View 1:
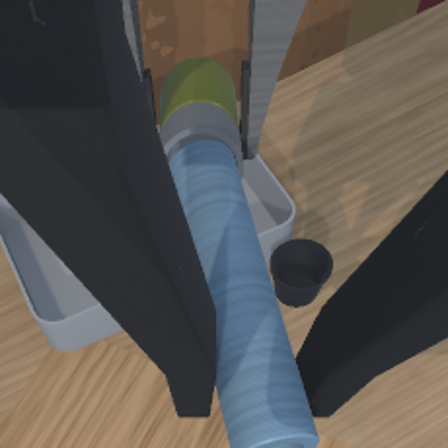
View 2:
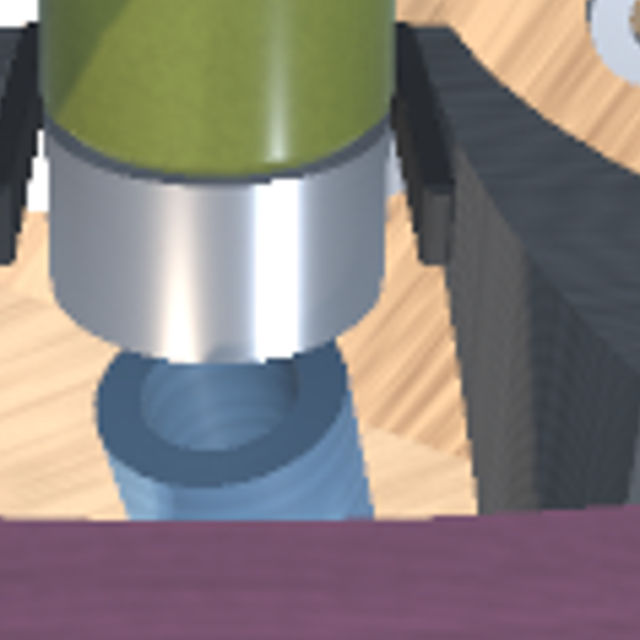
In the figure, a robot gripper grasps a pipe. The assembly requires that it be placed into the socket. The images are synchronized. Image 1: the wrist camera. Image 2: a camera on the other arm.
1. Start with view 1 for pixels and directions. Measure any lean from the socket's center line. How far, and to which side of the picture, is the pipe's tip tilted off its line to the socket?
10° to the left

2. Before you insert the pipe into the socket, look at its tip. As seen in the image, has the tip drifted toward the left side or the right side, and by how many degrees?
The left side, 10 degrees

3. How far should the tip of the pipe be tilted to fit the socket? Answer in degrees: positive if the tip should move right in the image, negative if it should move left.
+10°

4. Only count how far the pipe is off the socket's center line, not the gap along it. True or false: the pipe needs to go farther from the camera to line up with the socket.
True

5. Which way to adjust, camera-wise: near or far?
Far.

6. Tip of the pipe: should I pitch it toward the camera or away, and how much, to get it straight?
Away, 13°

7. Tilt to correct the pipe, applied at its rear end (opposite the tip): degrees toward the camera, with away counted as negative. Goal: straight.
13°

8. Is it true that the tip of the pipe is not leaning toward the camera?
No
